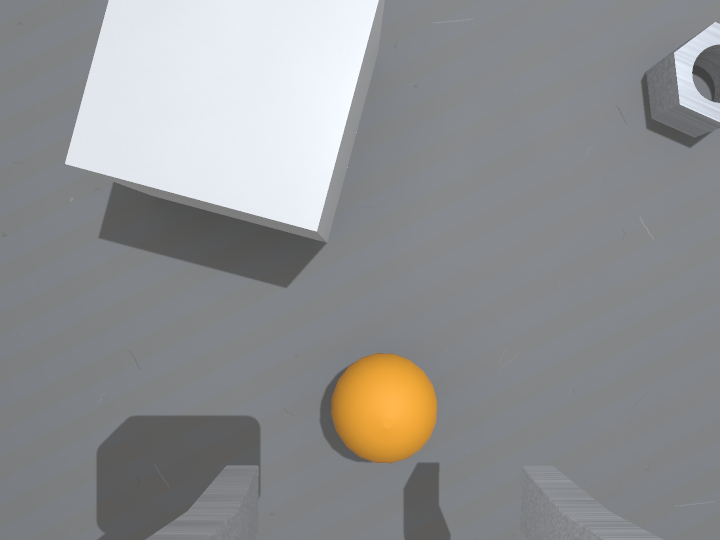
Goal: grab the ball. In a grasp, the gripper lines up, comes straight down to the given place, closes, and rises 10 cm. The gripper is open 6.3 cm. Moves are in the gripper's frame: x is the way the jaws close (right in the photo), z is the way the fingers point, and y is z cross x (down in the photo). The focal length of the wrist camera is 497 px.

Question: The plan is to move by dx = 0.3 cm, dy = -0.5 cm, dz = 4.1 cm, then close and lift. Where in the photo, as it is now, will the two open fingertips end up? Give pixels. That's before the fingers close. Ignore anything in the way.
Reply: (291, 422) and (487, 423)

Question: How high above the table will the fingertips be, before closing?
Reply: 3.2 cm

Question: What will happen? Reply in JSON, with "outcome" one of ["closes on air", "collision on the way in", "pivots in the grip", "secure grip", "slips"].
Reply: {"outcome": "slips"}

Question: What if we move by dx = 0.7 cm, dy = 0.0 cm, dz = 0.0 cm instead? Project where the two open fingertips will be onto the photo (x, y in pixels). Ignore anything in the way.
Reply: (288, 498) and (550, 498)

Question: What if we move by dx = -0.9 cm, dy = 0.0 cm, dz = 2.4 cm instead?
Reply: (243, 458) and (462, 459)

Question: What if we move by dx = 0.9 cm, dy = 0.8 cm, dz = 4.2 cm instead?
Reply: (308, 461) and (502, 462)

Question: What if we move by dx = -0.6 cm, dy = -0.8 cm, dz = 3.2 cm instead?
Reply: (259, 424) and (467, 424)

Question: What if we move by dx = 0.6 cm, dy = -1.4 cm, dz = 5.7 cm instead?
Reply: (306, 384) and (484, 384)

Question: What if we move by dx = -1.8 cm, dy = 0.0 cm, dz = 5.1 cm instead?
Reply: (233, 428) and (417, 429)
